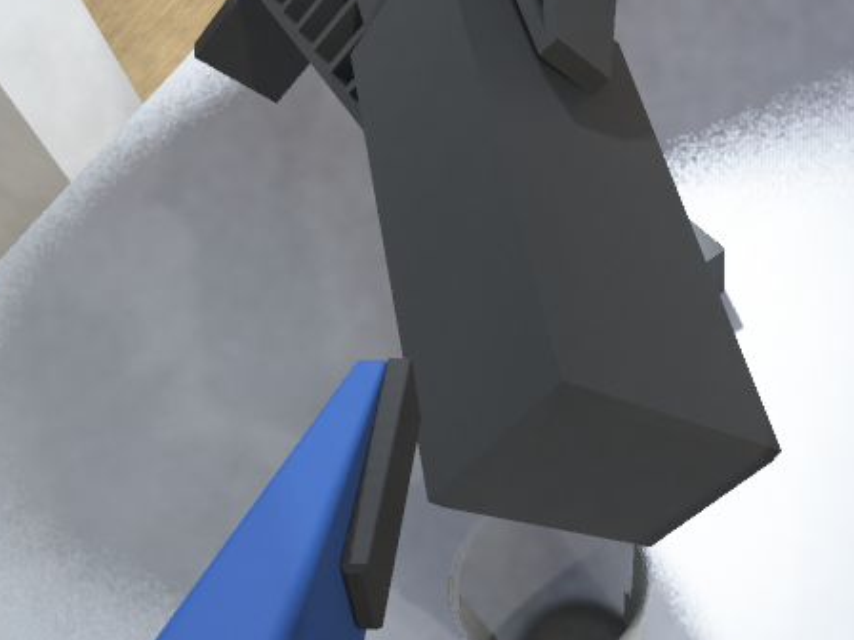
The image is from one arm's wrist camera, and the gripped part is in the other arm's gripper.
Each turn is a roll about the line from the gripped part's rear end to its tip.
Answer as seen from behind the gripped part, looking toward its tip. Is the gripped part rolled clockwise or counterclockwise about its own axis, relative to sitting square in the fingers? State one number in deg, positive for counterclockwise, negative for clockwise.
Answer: -6
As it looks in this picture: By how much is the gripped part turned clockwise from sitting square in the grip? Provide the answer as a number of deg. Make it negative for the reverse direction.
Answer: -6
